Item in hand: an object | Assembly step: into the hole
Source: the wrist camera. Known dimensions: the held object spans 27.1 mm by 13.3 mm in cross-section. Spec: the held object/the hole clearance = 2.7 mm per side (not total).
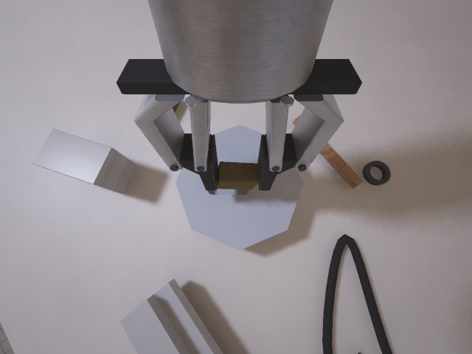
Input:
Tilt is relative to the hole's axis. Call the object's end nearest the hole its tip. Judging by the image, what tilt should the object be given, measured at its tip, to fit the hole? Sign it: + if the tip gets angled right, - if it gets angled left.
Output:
9°
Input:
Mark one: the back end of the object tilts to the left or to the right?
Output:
right
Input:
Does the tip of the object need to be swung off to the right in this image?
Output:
Yes.
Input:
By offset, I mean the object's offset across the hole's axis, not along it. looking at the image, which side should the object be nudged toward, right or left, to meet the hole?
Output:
left
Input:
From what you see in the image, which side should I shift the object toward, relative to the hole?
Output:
The left
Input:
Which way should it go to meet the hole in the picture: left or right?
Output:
Left
